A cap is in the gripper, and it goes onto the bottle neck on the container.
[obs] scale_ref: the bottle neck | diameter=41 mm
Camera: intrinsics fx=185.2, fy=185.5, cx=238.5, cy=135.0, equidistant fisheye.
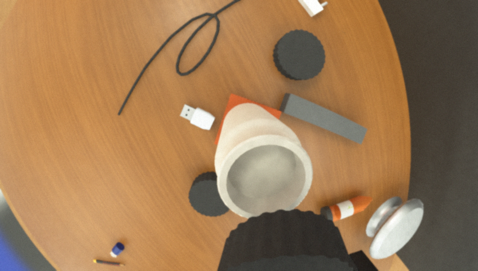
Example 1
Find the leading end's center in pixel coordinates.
(283,252)
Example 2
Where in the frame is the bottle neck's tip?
(267,183)
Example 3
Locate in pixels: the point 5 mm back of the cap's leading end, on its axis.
(283,262)
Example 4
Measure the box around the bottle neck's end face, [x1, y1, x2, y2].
[219, 137, 311, 219]
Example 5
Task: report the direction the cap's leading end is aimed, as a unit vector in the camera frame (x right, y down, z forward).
[0.14, -0.28, 0.95]
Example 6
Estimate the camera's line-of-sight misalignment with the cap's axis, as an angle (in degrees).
52.4 deg
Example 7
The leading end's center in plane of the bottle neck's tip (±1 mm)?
no
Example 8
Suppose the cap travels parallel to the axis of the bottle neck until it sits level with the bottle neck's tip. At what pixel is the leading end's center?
(274,223)
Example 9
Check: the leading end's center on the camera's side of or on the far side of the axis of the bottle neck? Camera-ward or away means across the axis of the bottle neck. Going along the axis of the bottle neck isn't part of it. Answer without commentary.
far side
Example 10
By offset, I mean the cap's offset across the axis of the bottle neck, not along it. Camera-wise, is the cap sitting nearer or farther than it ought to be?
farther
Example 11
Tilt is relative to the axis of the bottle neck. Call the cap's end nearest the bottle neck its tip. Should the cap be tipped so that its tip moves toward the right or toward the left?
Its tip should move toward the left.
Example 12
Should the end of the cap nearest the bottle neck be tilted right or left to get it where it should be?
left
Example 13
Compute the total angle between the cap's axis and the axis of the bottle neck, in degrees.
10.0 deg
